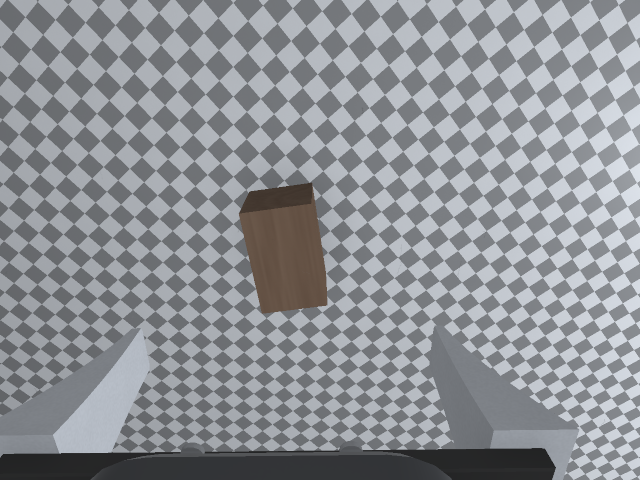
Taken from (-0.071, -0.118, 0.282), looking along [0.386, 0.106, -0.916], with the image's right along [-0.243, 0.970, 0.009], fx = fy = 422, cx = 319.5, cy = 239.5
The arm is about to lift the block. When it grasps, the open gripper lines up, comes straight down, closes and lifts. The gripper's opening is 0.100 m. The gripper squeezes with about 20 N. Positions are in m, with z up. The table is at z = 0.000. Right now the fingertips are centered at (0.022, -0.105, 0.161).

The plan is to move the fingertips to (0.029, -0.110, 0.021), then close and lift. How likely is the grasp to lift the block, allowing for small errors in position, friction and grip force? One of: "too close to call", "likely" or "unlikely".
likely

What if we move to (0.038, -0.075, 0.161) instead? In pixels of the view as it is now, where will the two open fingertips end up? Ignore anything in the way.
(224, 395) and (492, 393)

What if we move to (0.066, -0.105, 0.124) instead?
(167, 371) and (379, 369)

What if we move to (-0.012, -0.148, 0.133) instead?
(63, 202) and (334, 200)

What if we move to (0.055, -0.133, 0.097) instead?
(130, 308) and (326, 306)
